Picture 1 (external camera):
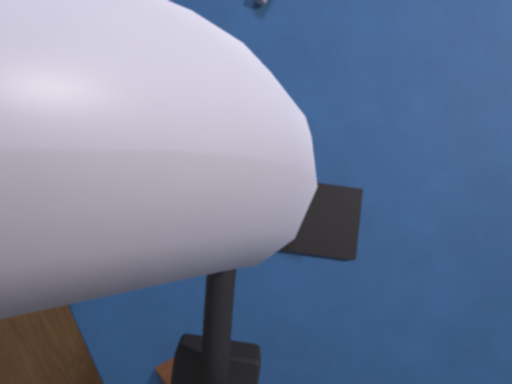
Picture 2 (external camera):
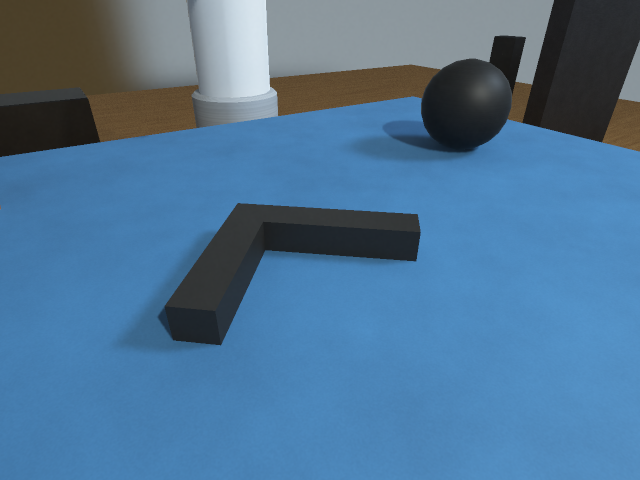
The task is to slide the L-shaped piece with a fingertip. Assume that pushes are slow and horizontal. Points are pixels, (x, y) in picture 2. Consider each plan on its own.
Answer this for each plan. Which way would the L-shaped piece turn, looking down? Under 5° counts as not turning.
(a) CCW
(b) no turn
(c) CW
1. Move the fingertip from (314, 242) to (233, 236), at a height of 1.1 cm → b
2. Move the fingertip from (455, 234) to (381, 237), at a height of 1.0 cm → b
